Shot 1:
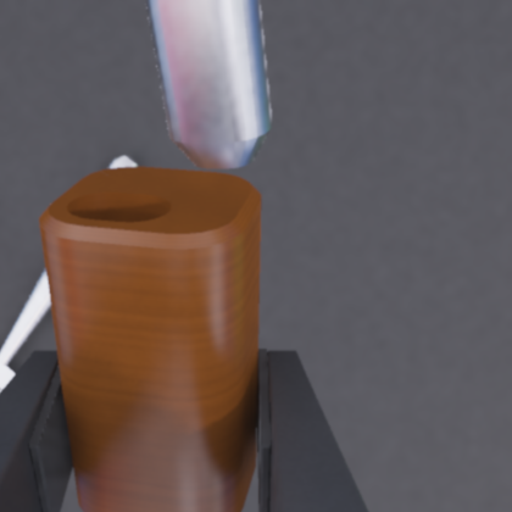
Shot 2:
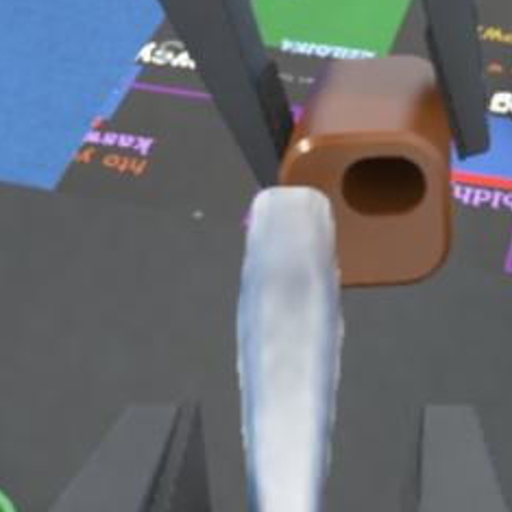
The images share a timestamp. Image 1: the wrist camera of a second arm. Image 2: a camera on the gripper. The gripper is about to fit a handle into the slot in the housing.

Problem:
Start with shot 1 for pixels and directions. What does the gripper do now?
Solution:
Swing the handle's back end 7.4° to the right and 2.1° away from the viewer, pivoting on its leading end. Twist it 5.6° anticlockwise, as seen from its back end. Shift the handle 14.1 mm to the left and 4.0 mm away from the viewer. Then guide it straight in.
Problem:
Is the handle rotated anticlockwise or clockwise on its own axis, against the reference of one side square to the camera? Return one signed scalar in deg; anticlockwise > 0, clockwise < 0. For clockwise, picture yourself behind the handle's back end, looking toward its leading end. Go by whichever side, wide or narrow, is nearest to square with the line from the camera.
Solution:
-21.5
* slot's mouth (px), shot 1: [119, 206]
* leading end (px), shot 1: [224, 160]
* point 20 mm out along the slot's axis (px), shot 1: [106, 51]
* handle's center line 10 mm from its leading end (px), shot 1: [213, 81]
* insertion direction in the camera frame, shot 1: [-0.01, 0.87, 0.50]
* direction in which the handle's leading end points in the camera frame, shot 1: [0.12, 0.83, 0.54]
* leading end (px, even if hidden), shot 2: [291, 209]
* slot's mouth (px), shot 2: [383, 186]
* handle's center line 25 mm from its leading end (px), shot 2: [291, 256]
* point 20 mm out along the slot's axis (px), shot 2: [377, 230]
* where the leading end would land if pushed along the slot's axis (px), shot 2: [296, 193]
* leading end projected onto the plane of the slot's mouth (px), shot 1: [224, 214]
